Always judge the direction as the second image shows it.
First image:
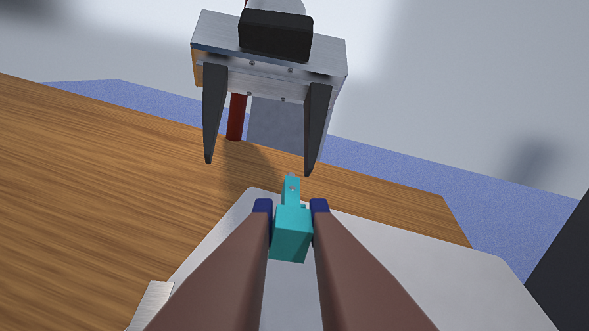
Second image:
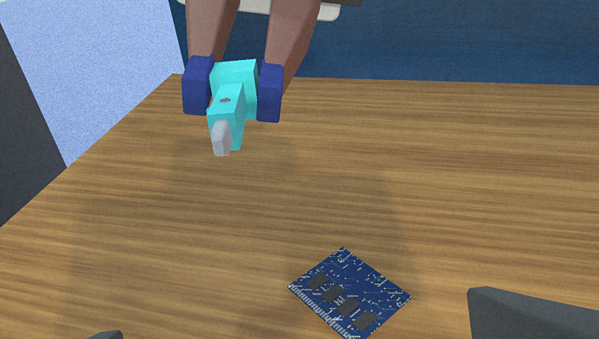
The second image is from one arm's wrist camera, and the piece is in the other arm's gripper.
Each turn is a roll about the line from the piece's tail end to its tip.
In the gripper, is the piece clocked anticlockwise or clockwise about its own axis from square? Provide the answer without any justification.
Anticlockwise

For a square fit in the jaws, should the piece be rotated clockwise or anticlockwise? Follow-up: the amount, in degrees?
Clockwise, 11.5°
